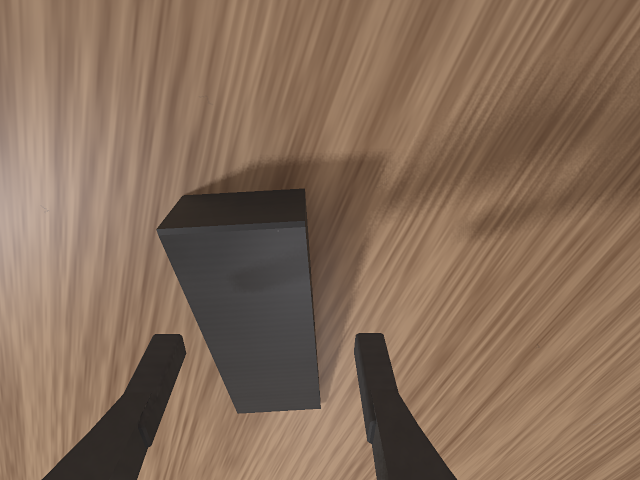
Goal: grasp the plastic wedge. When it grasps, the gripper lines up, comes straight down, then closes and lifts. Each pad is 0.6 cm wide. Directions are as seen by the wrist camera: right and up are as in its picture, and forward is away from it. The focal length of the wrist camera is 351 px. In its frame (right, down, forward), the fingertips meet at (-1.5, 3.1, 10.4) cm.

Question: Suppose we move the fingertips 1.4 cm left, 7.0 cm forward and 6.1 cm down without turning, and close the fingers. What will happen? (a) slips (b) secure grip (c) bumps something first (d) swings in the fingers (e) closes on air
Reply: e

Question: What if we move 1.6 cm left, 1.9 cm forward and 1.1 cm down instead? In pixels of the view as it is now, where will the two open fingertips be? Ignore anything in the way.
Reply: (160, 357) and (303, 356)
